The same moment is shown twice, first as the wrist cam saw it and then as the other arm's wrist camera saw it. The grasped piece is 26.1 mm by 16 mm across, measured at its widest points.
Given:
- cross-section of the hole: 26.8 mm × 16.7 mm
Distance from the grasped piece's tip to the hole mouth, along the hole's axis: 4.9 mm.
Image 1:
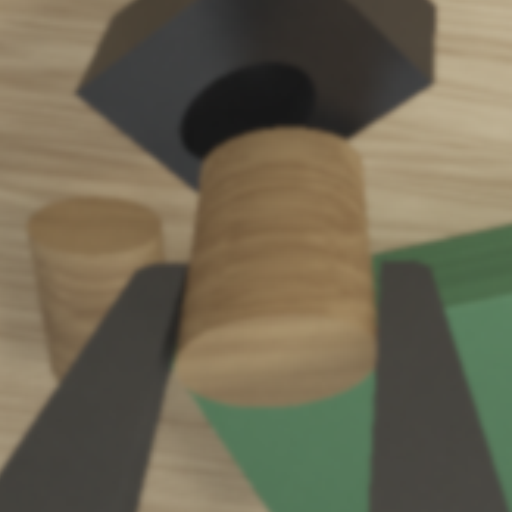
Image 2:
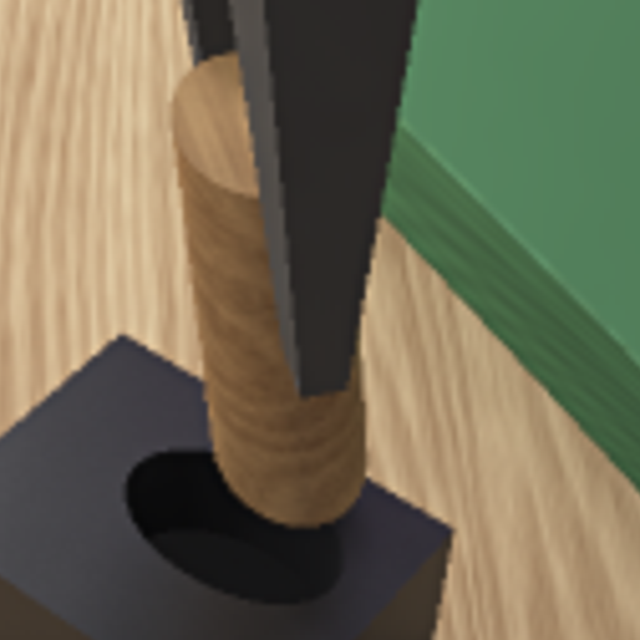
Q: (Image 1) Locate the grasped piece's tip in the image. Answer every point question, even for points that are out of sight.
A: [282, 169]
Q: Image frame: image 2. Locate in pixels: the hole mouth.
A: [232, 524]
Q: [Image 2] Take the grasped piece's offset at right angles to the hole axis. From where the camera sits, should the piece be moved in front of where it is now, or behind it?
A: in front
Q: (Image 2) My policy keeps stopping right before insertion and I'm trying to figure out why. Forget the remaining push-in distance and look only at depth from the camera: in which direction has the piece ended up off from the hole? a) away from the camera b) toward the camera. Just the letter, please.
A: a
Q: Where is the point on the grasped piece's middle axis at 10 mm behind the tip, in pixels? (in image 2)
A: [282, 371]
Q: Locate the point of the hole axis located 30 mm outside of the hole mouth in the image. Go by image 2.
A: [239, 327]
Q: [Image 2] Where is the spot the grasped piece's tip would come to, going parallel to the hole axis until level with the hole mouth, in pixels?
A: [286, 471]
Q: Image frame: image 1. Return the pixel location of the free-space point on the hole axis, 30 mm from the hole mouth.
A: [211, 249]
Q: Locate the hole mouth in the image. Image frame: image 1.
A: [247, 114]
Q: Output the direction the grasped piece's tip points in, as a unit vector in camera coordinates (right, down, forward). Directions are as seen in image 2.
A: [0.11, 0.76, 0.64]
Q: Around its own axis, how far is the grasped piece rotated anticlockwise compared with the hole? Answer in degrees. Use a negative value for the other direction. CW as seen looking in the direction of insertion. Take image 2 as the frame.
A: -39
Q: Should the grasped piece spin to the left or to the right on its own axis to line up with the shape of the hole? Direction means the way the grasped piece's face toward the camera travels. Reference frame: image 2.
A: Right
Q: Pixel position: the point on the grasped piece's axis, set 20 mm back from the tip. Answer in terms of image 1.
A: [280, 252]
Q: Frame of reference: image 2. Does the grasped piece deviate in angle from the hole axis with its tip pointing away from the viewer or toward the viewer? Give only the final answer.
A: Toward
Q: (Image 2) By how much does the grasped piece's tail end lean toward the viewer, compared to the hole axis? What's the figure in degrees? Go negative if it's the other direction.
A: -6
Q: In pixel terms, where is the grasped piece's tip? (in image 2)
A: [288, 442]
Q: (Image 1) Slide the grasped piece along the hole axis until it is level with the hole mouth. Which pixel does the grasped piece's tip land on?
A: [286, 150]
